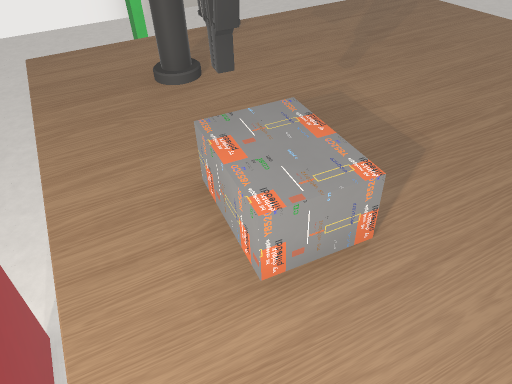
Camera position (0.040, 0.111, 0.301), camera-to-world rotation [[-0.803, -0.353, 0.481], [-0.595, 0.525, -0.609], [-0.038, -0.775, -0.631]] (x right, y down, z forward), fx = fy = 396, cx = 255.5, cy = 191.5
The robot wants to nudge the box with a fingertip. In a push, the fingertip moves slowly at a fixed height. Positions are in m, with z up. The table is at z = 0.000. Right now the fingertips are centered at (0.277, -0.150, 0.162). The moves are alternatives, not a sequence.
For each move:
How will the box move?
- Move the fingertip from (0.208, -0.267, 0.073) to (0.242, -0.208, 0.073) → It slides, and turns counterclockwise by about 10° (seen from above).
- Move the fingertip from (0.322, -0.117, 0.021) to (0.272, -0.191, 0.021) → It slides, and turns clockwise by about 20° (seen from above).
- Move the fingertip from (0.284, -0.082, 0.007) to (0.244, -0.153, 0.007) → It slides along with almost no turn.
